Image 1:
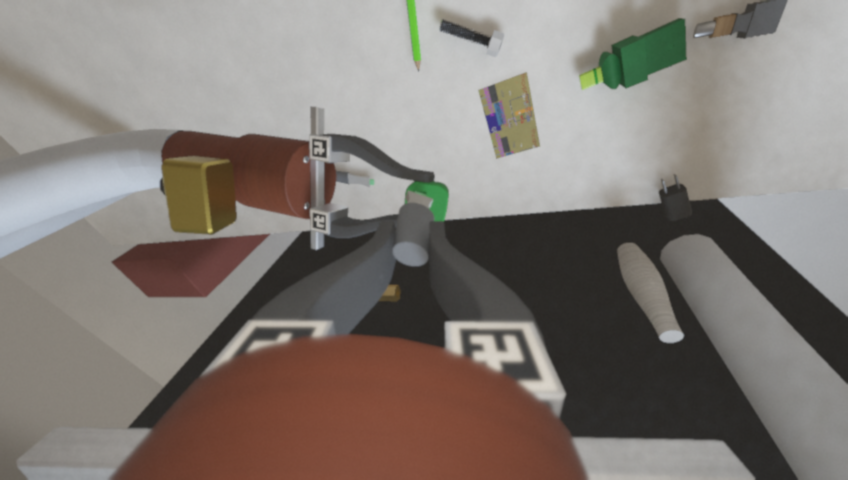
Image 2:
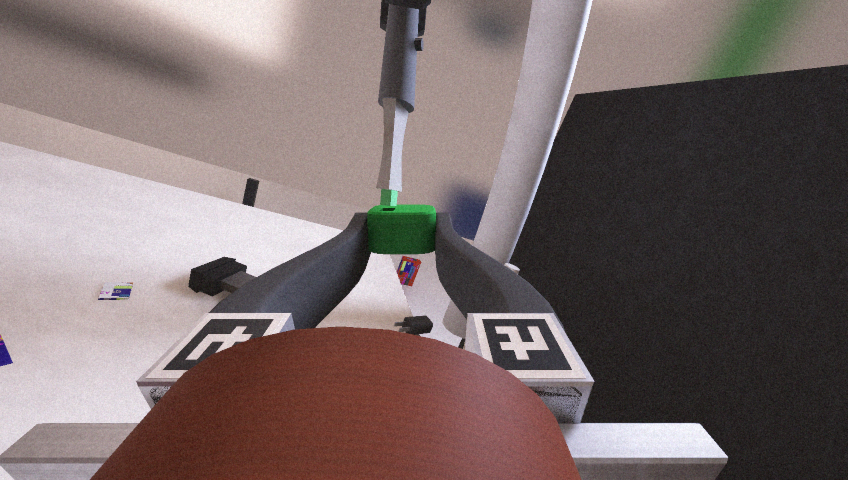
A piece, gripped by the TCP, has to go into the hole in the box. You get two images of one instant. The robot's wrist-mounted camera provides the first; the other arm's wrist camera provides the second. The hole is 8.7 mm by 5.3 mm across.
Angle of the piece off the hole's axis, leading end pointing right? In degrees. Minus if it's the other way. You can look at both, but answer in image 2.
-6

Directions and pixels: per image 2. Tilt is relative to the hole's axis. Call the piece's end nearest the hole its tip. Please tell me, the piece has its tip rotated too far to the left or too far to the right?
Too far to the left.

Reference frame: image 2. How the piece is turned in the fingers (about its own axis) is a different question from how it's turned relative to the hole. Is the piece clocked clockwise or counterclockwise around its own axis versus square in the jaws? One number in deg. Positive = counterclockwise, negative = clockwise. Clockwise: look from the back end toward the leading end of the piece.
-20

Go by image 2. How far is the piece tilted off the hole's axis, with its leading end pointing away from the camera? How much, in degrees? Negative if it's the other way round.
-5
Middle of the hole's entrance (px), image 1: (419, 195)
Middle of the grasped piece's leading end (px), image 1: (419, 195)
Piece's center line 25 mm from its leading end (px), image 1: (417, 207)
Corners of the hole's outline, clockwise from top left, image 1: (413, 190), (426, 191), (425, 200), (412, 198)
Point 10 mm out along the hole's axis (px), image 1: (417, 197)
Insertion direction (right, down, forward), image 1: [0.12, -0.30, 0.95]
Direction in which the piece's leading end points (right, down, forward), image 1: [0.03, -0.40, 0.92]
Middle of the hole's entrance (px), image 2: (388, 209)
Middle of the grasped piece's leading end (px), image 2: (388, 205)
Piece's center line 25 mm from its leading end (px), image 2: (393, 141)
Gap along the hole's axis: 1.5 mm
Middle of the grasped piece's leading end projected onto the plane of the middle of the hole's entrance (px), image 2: (388, 209)
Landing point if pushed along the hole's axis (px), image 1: (419, 195)

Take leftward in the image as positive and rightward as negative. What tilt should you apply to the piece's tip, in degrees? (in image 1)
-5°
